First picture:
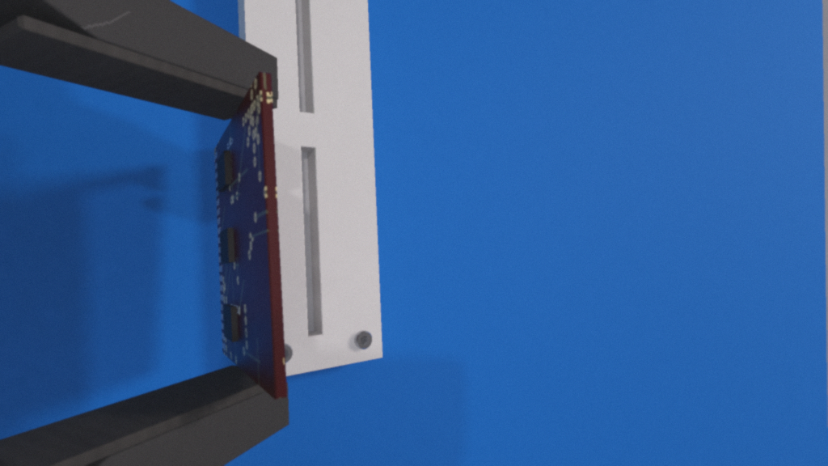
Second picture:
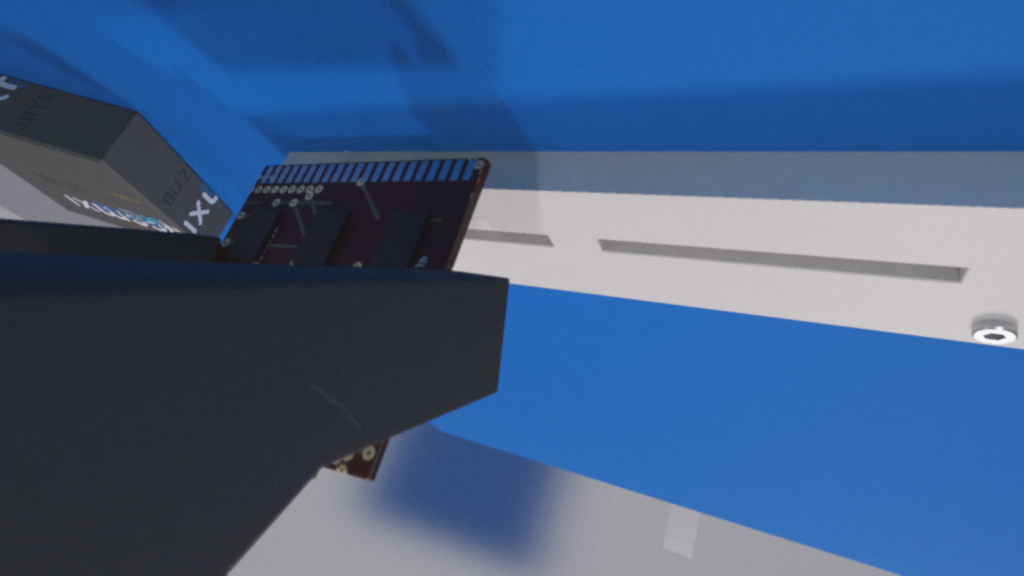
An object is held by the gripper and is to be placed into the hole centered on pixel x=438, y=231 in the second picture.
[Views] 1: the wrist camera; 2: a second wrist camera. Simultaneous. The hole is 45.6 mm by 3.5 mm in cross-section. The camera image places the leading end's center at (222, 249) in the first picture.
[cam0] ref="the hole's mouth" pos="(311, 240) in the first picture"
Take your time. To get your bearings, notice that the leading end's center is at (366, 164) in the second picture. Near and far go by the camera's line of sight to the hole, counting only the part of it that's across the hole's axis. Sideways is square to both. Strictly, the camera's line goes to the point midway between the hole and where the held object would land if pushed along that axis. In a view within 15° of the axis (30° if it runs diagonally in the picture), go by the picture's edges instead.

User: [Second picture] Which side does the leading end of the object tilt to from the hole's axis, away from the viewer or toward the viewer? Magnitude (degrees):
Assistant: 2.0 degrees away

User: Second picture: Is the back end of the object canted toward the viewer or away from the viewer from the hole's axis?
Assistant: Toward

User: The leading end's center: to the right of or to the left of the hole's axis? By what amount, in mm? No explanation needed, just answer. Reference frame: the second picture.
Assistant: 15.3 mm left

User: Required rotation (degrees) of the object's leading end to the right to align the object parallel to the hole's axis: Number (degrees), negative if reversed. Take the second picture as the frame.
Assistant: 1.8

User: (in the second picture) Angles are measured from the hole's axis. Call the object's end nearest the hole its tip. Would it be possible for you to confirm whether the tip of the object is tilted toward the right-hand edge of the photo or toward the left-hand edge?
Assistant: It is tilted toward the left-hand edge.

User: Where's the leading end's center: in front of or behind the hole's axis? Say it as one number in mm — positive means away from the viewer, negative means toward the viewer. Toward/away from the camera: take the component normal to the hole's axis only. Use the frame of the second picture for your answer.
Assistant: -13.5

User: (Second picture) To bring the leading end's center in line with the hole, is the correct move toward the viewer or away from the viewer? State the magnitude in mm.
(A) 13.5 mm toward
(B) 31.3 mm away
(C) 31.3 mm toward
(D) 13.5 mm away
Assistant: D
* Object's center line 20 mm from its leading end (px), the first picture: (239, 243)
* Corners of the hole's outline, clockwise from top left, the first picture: (301, 146), (315, 147), (322, 334), (308, 336)
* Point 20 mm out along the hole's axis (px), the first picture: (344, 238)
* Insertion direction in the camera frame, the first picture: [-0.53, 0.04, 0.85]
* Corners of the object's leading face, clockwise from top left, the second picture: (267, 164), (485, 156), (489, 164), (274, 170)
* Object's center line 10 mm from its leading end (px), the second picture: (341, 217)
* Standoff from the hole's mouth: 1.1 mm
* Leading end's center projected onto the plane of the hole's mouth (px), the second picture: (369, 158)
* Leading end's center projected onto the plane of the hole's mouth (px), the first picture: (221, 249)

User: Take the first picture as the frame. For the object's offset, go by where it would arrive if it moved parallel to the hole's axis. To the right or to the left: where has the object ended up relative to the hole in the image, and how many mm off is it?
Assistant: To the left, 20.3 mm

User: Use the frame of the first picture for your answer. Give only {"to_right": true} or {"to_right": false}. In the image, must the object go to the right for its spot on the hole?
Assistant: {"to_right": true}
